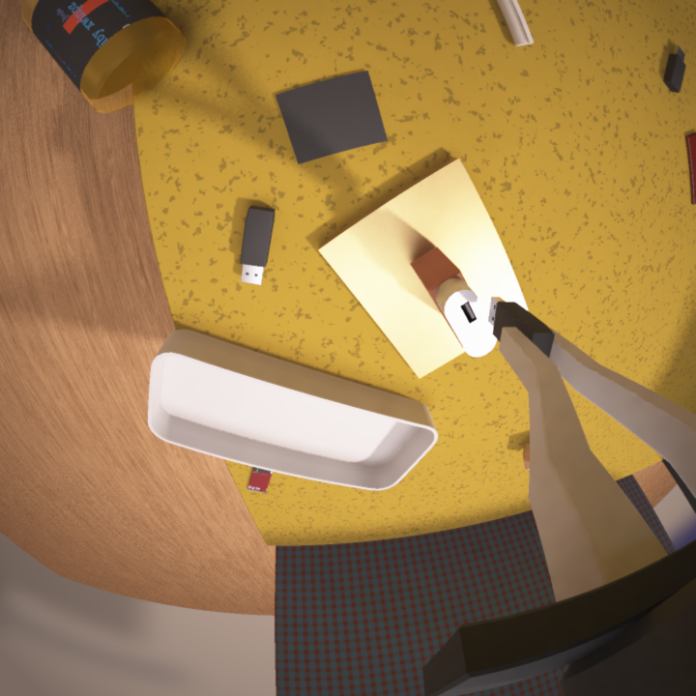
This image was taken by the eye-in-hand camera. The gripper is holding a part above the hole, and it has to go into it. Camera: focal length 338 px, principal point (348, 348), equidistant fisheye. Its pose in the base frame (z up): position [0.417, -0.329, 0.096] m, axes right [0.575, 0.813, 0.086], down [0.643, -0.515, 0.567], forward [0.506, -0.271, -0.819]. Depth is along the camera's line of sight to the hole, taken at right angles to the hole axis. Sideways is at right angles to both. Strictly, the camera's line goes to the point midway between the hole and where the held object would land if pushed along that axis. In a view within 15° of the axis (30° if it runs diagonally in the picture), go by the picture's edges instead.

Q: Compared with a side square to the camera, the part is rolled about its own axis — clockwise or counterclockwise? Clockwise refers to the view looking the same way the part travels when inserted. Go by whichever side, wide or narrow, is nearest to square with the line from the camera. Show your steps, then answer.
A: Across its tip, its midline runs from (491, 321) to (495, 296)
Square to the camera, that would run from (485, 319) to (501, 298)
So it's rolled about 35° counterclockwise
So: Counterclockwise
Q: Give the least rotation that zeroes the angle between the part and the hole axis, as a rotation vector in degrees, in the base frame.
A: [1, 11, 0]
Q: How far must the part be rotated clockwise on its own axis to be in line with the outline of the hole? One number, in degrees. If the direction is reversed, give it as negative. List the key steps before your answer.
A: Across its tip, its midline runs from (491, 321) to (495, 296)
Matched to the hole, that would run from (498, 319) to (488, 298)
So it's rolled about 35° clockwise
So: -35
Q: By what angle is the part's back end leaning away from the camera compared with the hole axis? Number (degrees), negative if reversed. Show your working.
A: If it were straight, the part would be seen about 40° from end-on
It's seen about 30° from end-on
Its back end leans 40 - 30 = 10° closer to the camera, so its tip points farther from the camera
So: -10
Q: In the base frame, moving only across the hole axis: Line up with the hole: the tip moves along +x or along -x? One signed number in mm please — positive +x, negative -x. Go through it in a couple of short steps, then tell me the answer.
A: Move right ≈ -10.0 mm, along [-0.19, 0.98, 0.00]
Move farther from the camera ≈ -1.8 mm, along [0.98, 0.19, 0.00]
x: -10.0 × -0.19 + -1.8 × 0.98 = 0.1 mm
So: 0.1
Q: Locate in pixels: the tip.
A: (493, 308)
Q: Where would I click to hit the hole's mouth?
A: (468, 312)
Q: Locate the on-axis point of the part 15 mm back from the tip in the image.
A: (507, 320)
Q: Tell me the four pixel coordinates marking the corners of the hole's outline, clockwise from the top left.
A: (459, 306), (468, 300), (477, 319), (469, 324)
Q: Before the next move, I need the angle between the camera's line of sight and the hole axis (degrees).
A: 38
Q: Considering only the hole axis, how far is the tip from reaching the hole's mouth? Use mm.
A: 7.5 mm
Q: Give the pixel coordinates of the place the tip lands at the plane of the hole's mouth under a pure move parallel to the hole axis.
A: (486, 301)
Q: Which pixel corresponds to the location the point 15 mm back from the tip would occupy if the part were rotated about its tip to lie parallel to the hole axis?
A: (508, 326)
